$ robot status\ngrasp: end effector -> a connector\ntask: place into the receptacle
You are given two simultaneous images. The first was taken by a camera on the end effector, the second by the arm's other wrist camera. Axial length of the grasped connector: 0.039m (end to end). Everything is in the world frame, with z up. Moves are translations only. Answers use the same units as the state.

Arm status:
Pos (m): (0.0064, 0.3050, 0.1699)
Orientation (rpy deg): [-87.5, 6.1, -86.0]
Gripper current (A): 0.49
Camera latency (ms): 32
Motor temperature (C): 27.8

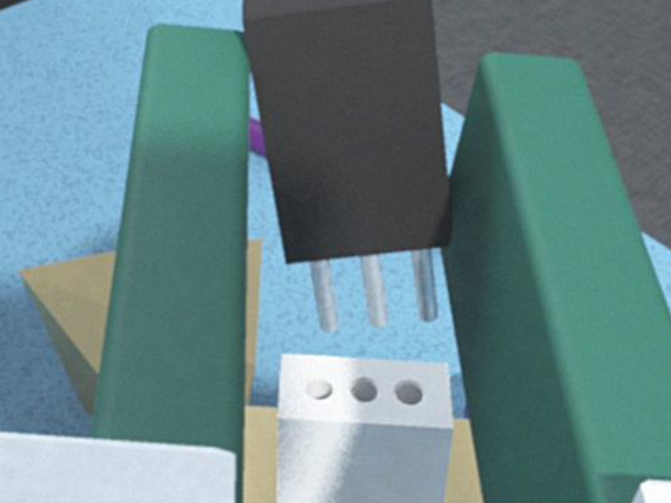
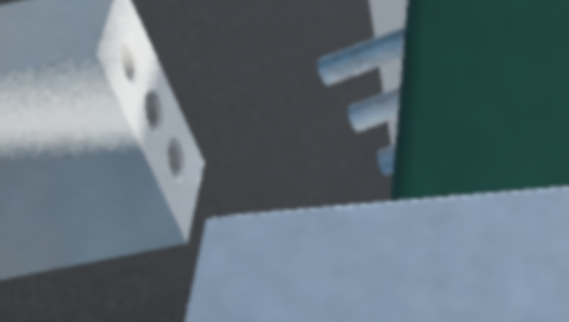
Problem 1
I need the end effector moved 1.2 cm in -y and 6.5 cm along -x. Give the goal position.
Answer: (-0.0586, 0.2930, 0.1699)

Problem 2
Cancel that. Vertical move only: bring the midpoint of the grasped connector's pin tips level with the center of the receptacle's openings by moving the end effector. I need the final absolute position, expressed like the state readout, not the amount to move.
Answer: (0.0064, 0.3050, 0.1537)
